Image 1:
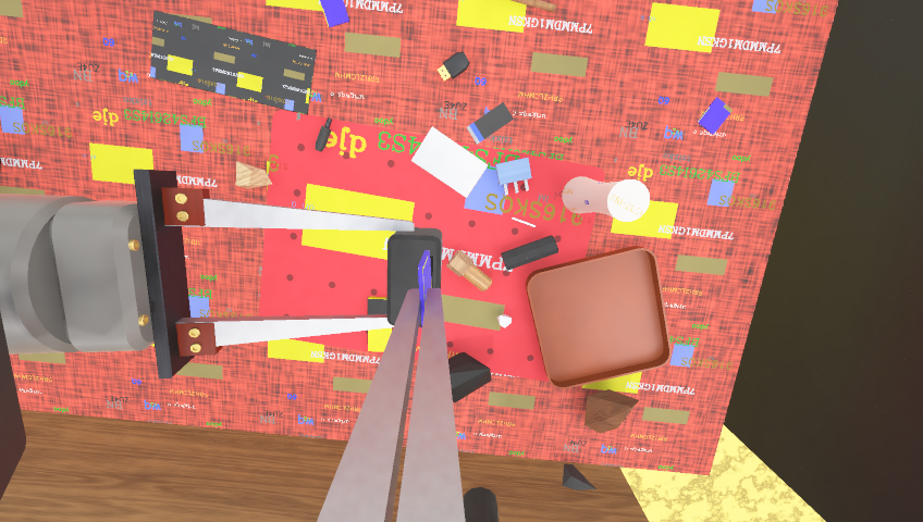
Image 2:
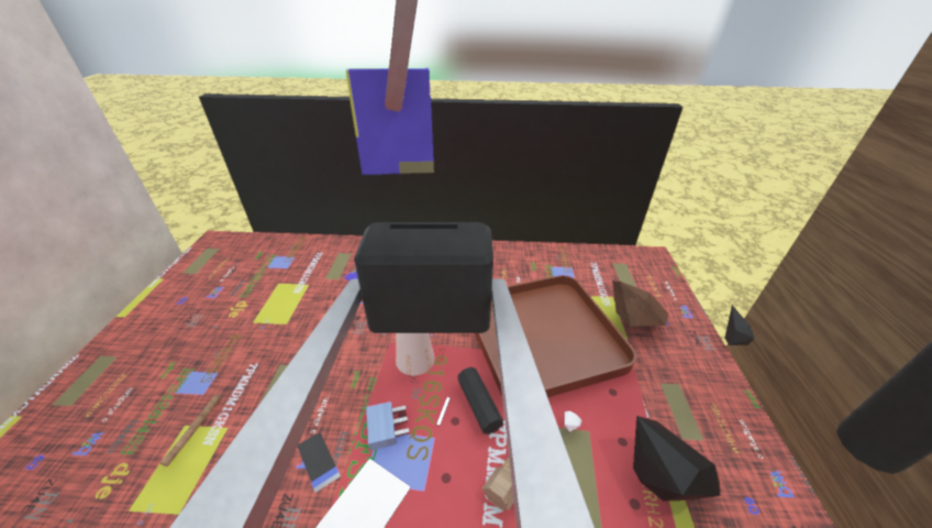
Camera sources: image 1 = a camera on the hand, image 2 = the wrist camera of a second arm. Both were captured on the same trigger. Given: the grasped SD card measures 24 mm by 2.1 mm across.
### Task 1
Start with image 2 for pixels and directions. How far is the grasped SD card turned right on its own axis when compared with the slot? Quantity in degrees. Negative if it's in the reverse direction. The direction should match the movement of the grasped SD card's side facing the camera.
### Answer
5.0
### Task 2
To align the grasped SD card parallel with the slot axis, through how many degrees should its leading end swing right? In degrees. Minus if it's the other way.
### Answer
0.4
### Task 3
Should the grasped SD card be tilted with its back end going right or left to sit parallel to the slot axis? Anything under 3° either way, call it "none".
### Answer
none
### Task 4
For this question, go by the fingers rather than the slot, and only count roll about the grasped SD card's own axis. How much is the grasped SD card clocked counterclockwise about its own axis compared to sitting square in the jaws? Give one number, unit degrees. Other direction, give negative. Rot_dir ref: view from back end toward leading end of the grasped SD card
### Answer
0.1
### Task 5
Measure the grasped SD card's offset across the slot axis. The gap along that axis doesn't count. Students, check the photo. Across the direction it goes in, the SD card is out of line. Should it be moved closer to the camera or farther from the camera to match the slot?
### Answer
Closer
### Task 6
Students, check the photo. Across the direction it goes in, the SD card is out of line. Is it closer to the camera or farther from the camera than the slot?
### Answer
Farther
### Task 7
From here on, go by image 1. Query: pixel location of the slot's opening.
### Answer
(429, 280)
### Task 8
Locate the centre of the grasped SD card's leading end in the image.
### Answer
(428, 277)
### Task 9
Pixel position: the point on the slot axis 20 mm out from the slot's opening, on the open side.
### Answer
(426, 292)
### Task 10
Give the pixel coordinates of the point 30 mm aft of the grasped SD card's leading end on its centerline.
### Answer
(423, 297)
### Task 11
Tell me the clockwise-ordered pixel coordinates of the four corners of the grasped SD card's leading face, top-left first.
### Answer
(424, 250), (429, 250), (432, 303), (428, 303)
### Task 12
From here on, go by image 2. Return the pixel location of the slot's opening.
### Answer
(423, 226)
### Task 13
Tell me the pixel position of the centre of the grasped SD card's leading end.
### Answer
(398, 172)
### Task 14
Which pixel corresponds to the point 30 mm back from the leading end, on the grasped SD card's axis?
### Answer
(388, 76)
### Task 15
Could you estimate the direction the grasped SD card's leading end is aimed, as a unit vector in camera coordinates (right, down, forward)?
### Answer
[-0.01, 0.80, 0.60]
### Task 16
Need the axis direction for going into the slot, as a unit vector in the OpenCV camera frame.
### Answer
[0.00, 0.81, 0.59]
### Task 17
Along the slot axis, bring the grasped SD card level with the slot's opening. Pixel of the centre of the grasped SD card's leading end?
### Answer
(404, 225)
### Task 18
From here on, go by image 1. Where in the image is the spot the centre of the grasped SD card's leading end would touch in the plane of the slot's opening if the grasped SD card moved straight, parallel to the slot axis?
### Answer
(431, 266)
